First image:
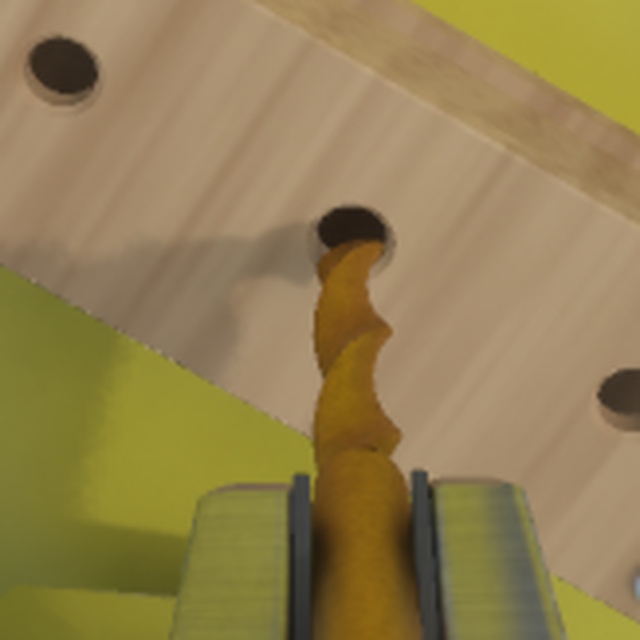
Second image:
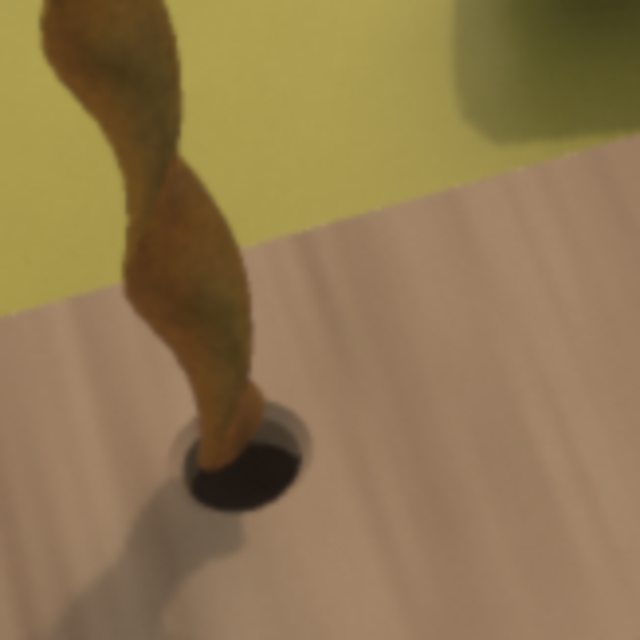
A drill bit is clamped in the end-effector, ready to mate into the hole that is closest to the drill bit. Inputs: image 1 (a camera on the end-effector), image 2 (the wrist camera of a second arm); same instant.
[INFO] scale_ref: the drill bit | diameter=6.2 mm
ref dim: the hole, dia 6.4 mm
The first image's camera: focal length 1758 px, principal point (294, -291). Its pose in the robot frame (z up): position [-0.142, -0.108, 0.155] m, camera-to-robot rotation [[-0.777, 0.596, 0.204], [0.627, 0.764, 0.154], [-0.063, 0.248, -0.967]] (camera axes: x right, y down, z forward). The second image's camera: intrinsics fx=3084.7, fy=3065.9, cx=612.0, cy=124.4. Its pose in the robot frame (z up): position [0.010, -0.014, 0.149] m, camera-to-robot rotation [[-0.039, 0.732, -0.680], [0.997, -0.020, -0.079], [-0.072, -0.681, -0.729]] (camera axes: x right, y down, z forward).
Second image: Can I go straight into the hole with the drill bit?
No. Tilt the drill bit's back end 8.5° toward the camera, pivoting on its leading end. Then slide it straight in.
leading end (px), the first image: (349, 258)
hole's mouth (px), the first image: (350, 243)
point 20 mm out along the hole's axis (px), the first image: (342, 387)
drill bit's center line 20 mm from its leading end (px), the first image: (354, 371)
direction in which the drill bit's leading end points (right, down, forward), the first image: [0.01, -0.11, 0.99]
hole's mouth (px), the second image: (239, 456)
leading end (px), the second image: (231, 428)
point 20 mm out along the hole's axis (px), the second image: (173, 208)
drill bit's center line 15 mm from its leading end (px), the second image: (164, 216)
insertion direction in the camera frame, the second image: [0.07, 0.68, 0.73]
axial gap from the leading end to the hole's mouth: 2.4 mm
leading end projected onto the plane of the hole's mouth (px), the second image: (239, 456)
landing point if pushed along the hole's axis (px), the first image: (350, 242)
